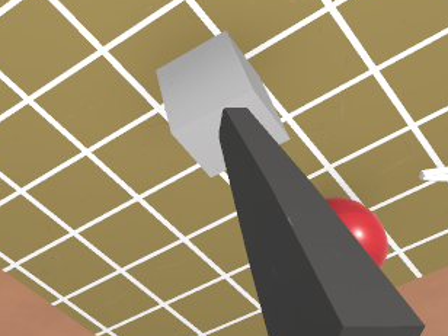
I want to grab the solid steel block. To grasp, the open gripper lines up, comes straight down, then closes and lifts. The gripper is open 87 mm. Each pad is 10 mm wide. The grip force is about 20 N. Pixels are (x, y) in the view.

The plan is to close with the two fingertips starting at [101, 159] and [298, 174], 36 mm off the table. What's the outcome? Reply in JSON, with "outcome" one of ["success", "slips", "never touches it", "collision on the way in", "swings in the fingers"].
{"outcome": "slips"}
